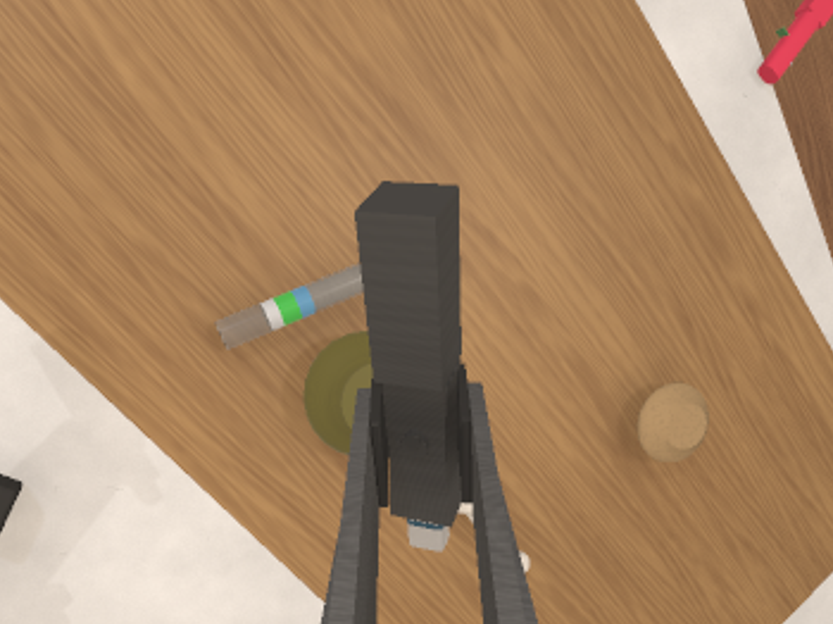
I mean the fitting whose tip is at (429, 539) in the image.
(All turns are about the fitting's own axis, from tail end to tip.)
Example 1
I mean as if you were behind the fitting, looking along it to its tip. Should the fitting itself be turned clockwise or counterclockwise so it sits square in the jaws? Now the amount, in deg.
counterclockwise, 19 deg

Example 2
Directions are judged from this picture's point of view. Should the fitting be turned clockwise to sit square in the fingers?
no

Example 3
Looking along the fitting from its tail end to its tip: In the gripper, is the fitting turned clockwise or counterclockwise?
clockwise

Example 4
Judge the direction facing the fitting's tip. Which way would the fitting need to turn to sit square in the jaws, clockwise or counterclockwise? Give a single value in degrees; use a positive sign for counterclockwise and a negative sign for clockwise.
-19
